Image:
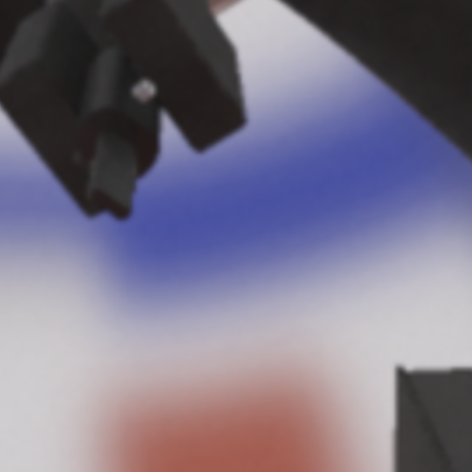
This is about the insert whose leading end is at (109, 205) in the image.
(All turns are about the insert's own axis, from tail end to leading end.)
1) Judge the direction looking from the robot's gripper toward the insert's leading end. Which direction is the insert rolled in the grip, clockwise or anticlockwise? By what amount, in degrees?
clockwise, 18°

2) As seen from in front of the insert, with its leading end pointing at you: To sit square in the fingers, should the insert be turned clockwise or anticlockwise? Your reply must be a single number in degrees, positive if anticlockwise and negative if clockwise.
-18

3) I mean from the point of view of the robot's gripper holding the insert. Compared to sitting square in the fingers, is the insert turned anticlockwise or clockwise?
clockwise
